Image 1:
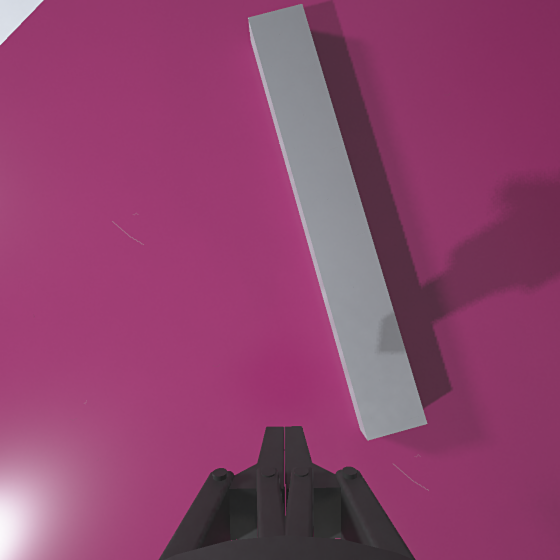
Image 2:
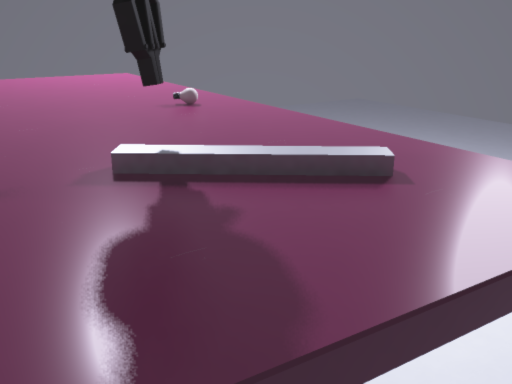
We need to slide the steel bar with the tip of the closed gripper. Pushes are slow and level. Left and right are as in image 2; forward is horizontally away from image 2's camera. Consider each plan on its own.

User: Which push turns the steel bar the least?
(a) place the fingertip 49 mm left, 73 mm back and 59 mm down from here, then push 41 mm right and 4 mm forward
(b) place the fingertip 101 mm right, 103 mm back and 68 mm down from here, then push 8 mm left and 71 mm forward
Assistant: (a)
